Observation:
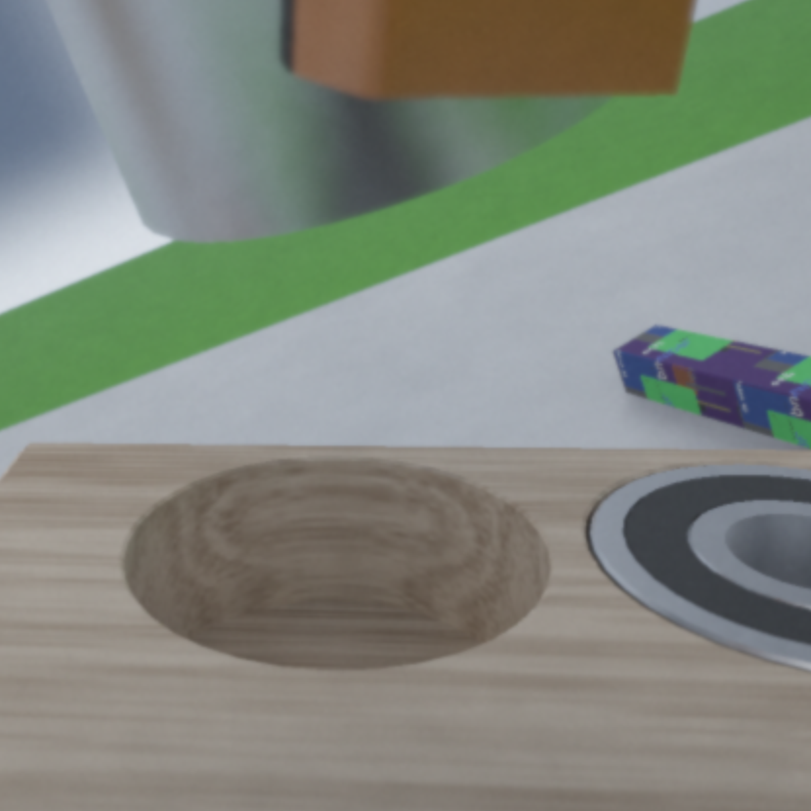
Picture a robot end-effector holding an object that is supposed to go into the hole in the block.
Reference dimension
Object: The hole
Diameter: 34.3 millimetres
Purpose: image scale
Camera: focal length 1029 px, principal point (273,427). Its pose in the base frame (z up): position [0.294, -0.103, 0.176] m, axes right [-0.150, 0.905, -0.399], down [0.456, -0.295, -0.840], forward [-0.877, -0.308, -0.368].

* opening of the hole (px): (334,542)
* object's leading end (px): (375,123)
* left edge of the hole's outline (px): (128,539)
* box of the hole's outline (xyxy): [124, 457, 550, 667]
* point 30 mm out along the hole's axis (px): (334,167)
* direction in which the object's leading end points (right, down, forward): [0.33, 0.82, 0.47]
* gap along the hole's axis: 33.4 mm
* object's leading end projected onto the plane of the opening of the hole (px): (369,567)
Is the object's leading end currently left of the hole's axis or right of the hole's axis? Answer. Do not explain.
right
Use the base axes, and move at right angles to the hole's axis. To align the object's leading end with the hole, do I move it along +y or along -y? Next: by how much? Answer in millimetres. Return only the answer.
3.0 mm -y
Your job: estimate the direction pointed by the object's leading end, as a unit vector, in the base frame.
[-0.09, -0.09, -0.99]
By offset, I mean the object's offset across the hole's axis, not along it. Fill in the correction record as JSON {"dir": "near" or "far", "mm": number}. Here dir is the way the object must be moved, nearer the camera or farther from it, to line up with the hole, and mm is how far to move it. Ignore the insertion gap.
{"dir": "far", "mm": 3.8}
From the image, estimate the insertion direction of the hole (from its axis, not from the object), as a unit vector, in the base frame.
[0.08, -0.37, -0.93]
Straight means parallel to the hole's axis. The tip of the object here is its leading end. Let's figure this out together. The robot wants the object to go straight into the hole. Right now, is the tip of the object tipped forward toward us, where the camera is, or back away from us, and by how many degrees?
Back away from us, 9.0 degrees.
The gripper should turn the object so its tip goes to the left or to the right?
So the tip goes to the left.
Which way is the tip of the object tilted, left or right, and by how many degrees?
Right, 17.3 degrees
